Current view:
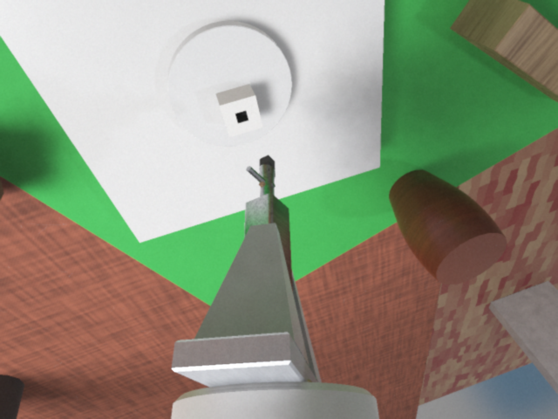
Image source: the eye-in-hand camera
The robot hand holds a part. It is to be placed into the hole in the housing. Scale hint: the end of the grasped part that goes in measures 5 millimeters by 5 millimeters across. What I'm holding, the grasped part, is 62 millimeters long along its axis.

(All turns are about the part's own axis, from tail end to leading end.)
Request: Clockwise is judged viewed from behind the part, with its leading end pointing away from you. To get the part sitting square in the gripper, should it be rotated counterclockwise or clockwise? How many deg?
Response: 22° clockwise
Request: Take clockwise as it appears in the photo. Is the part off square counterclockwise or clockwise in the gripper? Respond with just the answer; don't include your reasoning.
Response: counterclockwise
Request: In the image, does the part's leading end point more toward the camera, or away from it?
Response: away
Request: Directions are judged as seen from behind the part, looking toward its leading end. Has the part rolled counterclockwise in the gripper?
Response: yes
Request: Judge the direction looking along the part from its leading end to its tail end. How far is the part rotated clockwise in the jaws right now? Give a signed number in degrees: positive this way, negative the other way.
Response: 22
